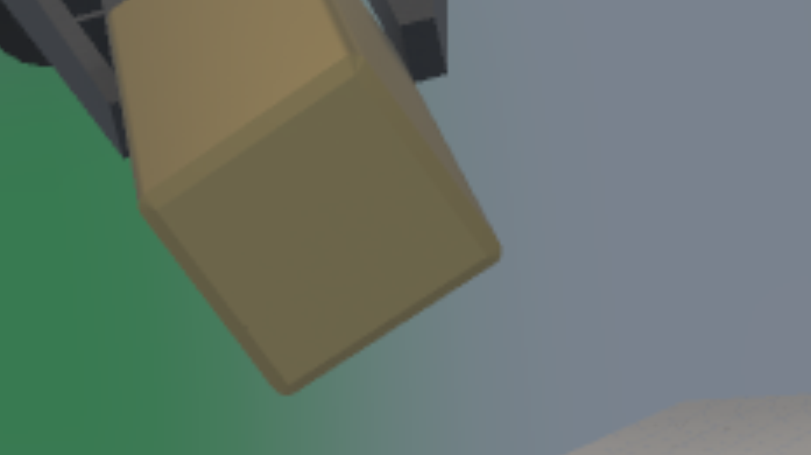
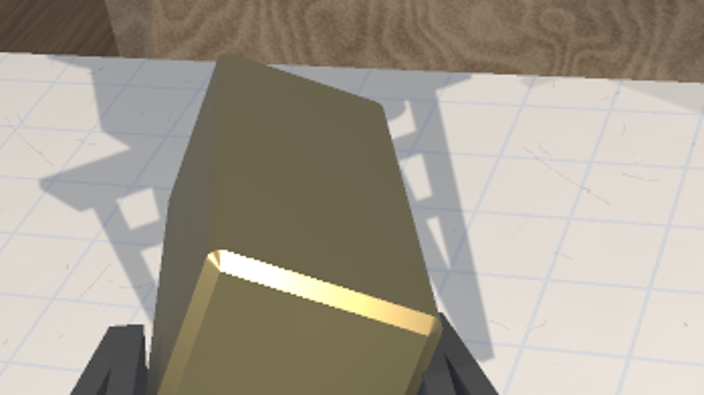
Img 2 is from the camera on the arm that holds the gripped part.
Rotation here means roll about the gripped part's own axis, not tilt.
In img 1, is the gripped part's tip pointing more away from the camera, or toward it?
Toward
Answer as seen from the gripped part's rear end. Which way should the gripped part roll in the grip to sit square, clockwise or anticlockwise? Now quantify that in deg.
Anticlockwise, 21°
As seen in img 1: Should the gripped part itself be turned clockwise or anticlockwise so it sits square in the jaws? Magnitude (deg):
Clockwise, 21°
